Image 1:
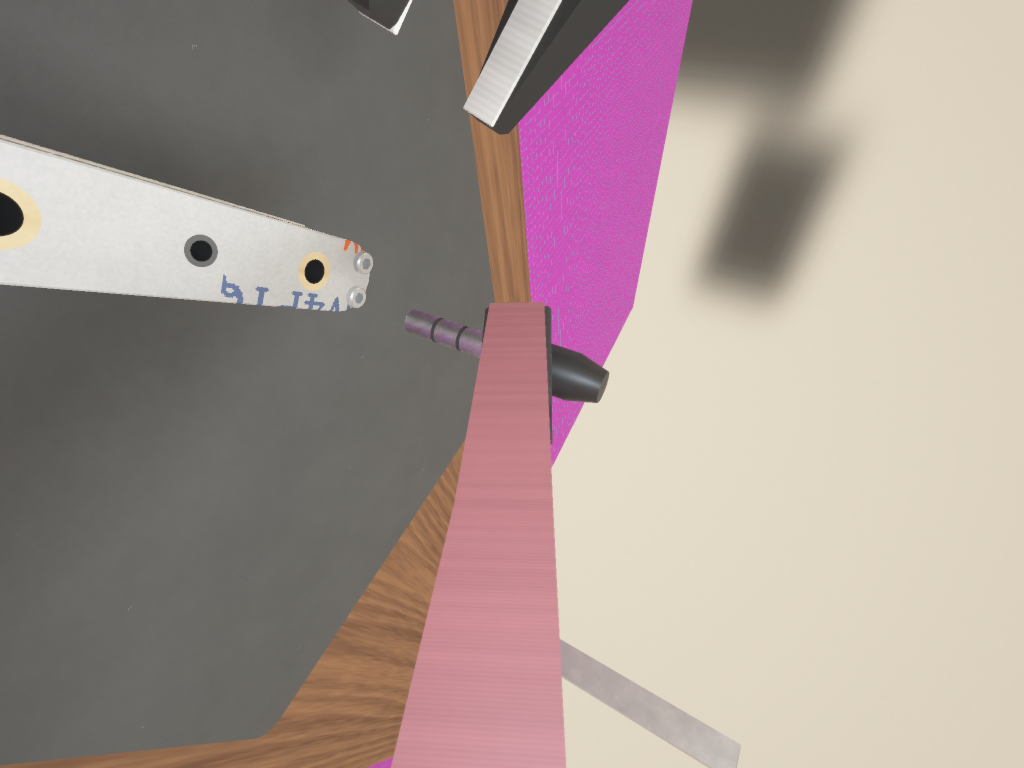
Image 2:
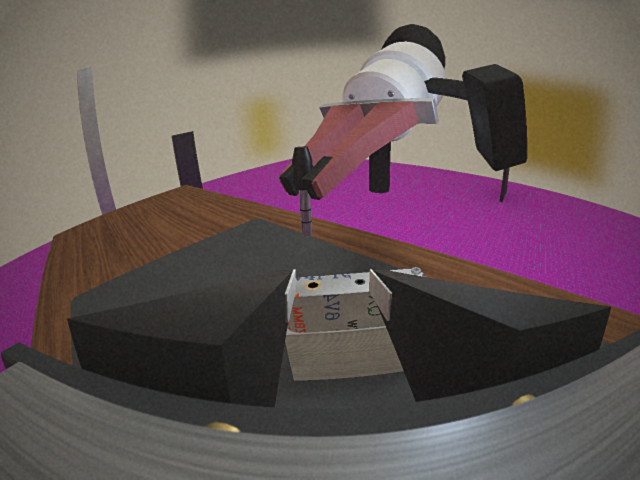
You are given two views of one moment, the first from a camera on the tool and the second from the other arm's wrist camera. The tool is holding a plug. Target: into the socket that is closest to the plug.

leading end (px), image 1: (410, 320)
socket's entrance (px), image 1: (314, 271)
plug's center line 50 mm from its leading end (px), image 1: (589, 382)
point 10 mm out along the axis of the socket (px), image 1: (340, 280)
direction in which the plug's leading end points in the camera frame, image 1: [-0.88, -0.33, 0.35]
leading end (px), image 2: (307, 235)
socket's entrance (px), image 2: (313, 285)
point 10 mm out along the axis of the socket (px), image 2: (311, 272)
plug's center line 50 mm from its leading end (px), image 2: (301, 152)
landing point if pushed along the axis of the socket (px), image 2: (312, 281)
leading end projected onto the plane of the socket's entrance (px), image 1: (314, 285)
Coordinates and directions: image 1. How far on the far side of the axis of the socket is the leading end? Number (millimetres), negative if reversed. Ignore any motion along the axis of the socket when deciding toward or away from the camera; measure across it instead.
1.2
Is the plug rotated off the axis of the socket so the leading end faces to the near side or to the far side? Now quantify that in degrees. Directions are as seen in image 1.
far side, 1 degree
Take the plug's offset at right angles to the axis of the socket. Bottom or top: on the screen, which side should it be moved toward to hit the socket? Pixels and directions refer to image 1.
top
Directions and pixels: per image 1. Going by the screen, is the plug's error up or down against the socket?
The error is down on the screen.
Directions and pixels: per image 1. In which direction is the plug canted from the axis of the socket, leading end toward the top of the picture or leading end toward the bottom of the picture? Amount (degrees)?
down, 1 degree
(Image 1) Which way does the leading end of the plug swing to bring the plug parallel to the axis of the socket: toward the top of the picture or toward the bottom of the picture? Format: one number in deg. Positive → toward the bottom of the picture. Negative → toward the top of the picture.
-1
